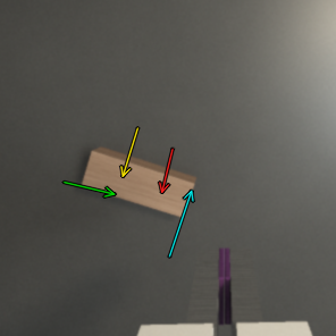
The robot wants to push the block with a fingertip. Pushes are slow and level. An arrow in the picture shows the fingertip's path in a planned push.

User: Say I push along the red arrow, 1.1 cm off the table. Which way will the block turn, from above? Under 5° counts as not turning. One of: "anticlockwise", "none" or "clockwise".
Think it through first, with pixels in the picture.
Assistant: The push goes from [172, 148] to [162, 192].
In the picture, it goes mostly down.
The center of mass is at [141, 181].
The push's line passes right of the center of mass.
Pushing down, right of the center of mass, turns it clockwise.
Answer: clockwise
